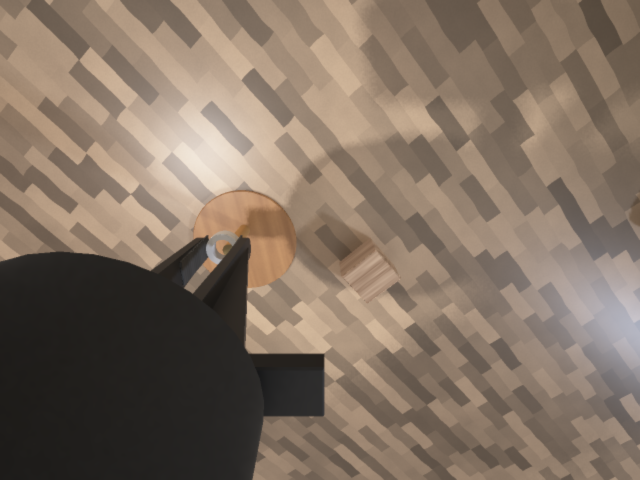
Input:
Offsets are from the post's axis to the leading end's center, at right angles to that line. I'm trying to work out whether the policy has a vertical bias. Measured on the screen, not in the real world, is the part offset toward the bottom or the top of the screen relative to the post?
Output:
Top
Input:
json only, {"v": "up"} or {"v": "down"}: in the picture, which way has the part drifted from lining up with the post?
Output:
{"v": "up"}
